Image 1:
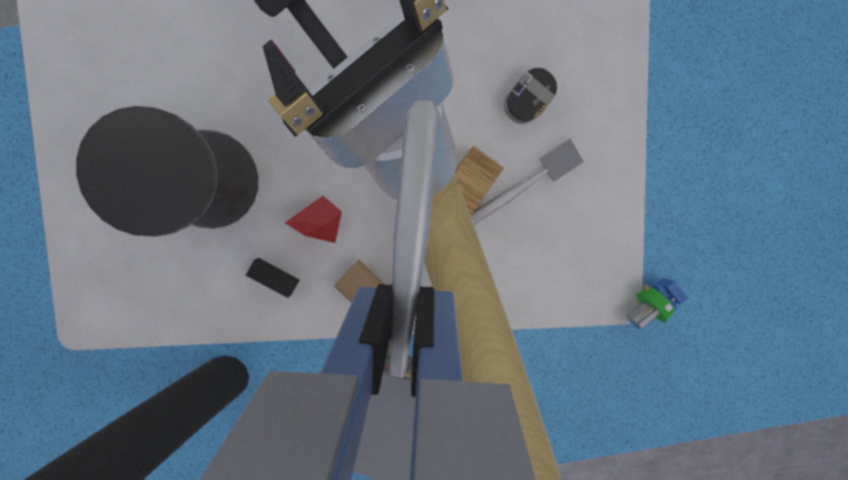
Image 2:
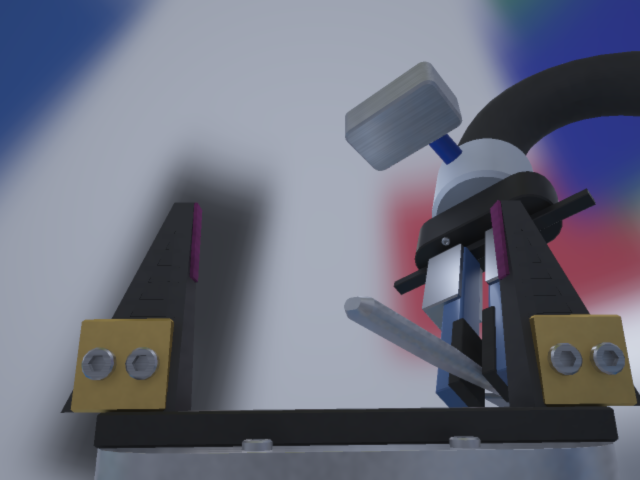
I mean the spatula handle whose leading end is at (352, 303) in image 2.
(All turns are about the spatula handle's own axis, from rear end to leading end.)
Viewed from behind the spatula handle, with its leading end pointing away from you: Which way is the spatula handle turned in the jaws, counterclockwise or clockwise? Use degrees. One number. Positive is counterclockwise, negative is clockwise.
18.3
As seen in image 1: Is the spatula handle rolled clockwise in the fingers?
No
